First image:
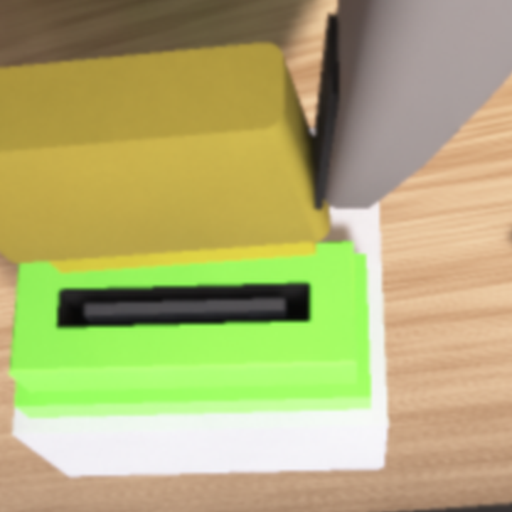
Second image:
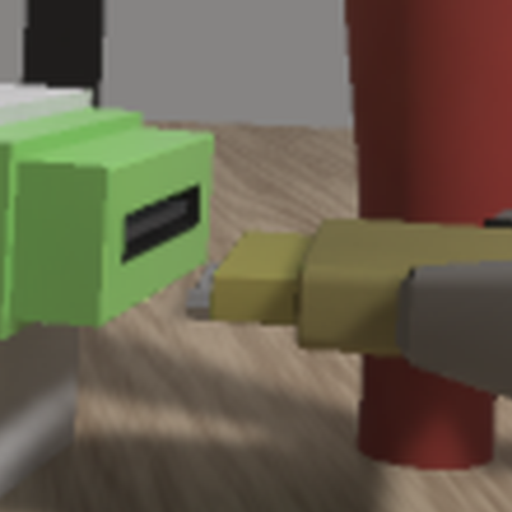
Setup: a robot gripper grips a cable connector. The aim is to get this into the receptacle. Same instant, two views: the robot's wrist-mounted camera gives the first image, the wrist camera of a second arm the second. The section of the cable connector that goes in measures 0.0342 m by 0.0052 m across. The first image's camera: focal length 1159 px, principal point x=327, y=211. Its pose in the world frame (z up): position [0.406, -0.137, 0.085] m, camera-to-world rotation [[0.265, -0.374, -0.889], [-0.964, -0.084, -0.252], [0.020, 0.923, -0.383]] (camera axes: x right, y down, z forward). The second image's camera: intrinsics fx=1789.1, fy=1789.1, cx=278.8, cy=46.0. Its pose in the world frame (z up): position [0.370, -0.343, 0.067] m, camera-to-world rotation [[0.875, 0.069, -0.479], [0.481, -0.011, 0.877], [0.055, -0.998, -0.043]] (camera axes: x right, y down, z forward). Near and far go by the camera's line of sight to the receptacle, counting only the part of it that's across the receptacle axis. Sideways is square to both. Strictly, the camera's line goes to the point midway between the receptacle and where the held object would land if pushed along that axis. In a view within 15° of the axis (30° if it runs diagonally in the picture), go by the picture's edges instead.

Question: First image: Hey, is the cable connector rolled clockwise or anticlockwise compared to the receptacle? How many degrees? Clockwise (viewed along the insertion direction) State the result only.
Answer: 0 deg
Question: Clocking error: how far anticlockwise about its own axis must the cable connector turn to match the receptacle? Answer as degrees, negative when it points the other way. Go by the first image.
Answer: 0
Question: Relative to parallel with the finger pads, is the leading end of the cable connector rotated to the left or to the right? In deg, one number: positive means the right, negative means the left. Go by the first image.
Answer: 12
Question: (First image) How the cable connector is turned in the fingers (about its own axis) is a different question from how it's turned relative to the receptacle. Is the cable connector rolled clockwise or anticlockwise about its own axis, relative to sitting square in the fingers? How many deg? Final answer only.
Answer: 0 deg
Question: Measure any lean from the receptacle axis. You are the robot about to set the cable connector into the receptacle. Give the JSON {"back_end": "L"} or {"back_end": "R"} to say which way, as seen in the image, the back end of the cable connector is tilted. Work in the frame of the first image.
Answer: {"back_end": "L"}
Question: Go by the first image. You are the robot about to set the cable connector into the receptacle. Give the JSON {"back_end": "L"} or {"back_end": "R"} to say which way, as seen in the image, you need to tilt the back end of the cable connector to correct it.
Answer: {"back_end": "R"}
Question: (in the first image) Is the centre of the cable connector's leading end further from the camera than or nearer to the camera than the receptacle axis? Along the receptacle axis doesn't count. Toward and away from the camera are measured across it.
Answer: further
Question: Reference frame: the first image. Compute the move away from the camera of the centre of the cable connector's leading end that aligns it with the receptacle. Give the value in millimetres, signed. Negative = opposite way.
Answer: -4.3
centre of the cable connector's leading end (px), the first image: x=187, y=246
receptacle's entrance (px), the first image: x=183, y=305
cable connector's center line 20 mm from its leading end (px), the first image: x=142, y=186
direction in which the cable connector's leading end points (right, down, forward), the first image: [0.15, 0.37, 0.92]
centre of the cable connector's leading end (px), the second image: x=228, y=272
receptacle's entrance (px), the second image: x=164, y=220
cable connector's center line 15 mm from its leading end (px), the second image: x=353, y=280
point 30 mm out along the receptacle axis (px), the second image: x=409, y=241
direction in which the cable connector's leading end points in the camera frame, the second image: [-0.99, -0.05, 0.09]
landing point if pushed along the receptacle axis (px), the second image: x=158, y=265
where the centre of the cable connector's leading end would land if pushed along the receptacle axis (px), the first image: x=195, y=268
